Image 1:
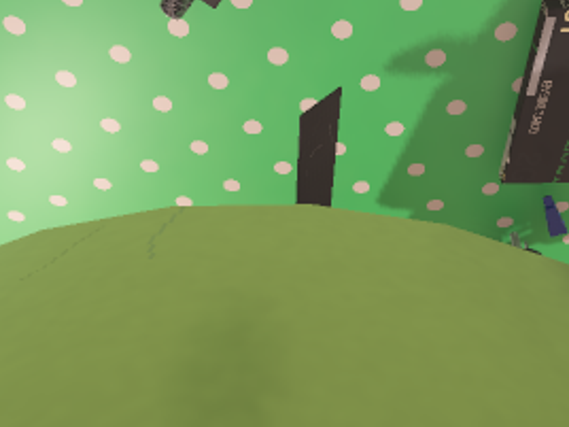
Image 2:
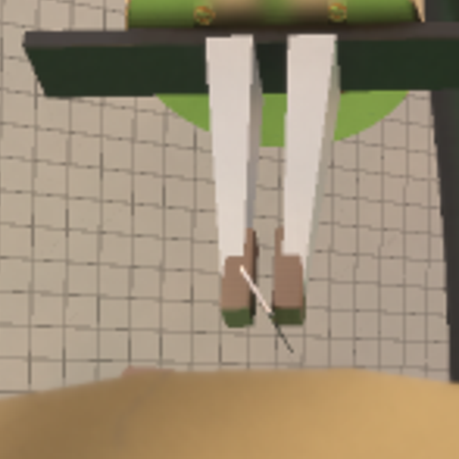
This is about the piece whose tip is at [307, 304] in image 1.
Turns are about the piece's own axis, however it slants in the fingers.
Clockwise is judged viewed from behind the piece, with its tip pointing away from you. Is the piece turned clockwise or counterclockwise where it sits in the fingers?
Clockwise
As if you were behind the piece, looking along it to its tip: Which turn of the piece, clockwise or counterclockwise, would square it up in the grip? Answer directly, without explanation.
Counterclockwise
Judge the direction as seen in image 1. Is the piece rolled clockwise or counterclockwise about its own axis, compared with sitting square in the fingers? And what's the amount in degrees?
31.9° clockwise
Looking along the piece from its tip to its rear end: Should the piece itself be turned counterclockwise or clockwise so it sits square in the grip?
Clockwise
